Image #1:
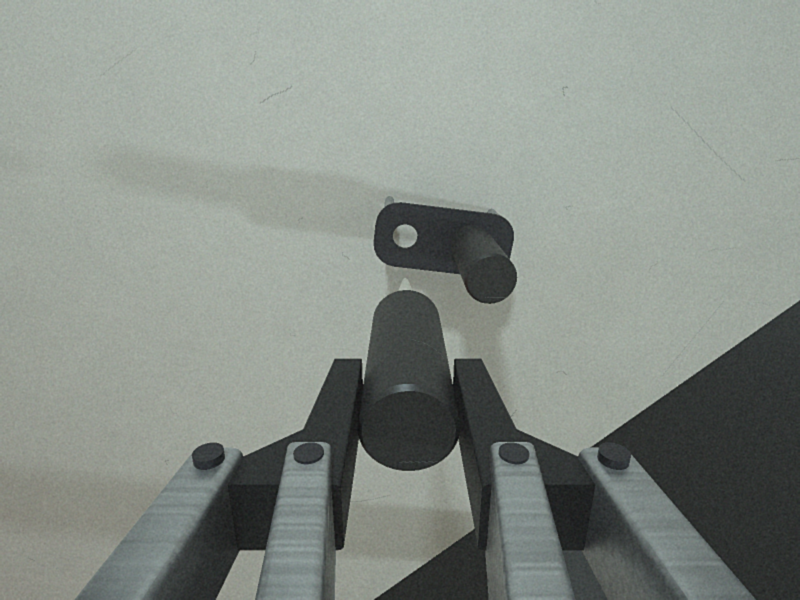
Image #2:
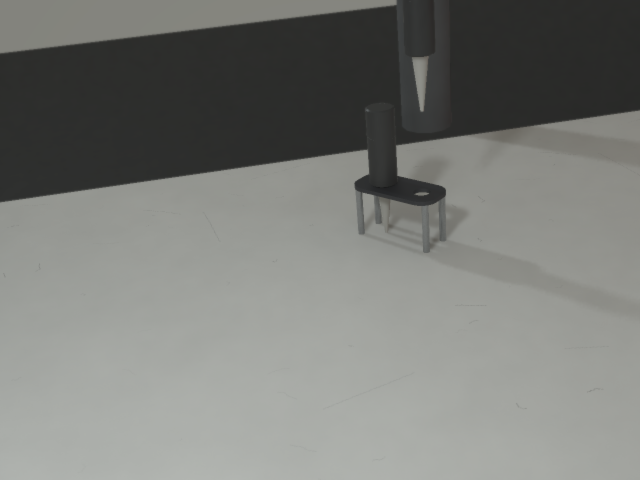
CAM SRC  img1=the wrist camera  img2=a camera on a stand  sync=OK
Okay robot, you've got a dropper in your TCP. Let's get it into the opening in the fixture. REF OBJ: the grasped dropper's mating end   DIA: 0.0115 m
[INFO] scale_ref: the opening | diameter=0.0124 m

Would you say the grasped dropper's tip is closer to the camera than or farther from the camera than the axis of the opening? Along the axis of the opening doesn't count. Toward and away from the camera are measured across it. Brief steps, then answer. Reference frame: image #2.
Image #2: leading end at [422, 110], opening at [421, 191]
Image #1: leading end at [405, 281], opening at [405, 236]
Let g be the gap along the axis, d the offset away from image #2's camera, and s the offset to the right in image #2
s ≈ 2.3 mm
In image #2 it looks 55.6 mm out along the axis: 0.92 g + 0.4 d = 55.6
In image #1 it looks 17.0 mm out along the axis: 0.22 g + 0.88 d + 0.43 s = 17.0
Solving: g = 58.9 mm, d = 3.5 mm
So: Farther
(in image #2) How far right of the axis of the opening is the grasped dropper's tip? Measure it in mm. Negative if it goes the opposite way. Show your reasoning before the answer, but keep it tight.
Leading end at [422, 110], opening at [421, 191]
Gap along the axis ≈ 59.1 mm
Pushed straight in, it lands at [424, 189]
Its miss has a component of 3.2 px right
Scale that way ≈ 1.41 px/mm
Offset = 3.2 / 1.41 = 2.3 mm
So: 2.3
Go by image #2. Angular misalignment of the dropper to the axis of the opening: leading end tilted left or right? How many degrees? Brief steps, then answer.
Leading end at [422, 110]
50 mm back along its center line: [419, 39]
If it were straight, that would be at [419, 39]
The difference has a component of 0.0 px right
At about 1.51 px/mm, that's 0.0 / 1.51 = 0.0 mm
Its rear end leans asin(0.0 / 50) = 0° that way
So: 0°
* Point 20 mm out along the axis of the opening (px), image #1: [405, 246]
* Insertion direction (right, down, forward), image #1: [0.00, -0.35, 0.94]
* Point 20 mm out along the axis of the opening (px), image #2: [420, 165]
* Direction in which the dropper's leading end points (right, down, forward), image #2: [0.08, 0.90, 0.43]
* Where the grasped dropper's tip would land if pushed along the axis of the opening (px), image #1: [404, 245]
